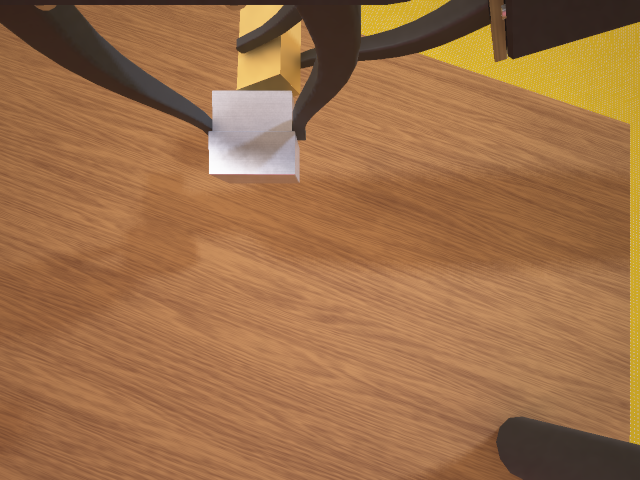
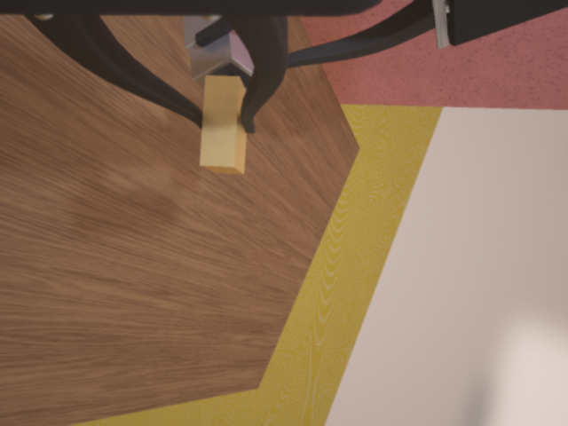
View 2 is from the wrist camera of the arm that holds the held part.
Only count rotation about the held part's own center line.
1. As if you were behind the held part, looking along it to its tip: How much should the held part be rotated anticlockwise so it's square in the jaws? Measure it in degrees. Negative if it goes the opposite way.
-4

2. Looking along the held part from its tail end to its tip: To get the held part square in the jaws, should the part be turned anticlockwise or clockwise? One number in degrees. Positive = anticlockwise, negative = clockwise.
-4

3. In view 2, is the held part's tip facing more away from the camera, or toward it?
away
